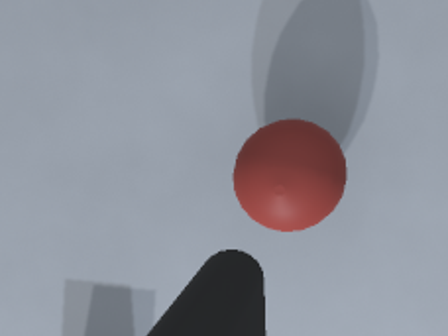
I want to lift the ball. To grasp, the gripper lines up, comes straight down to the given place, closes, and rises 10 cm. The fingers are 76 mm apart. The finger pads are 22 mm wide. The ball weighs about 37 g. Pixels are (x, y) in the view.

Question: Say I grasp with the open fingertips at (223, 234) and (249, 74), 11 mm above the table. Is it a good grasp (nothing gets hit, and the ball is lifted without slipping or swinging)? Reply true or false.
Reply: false
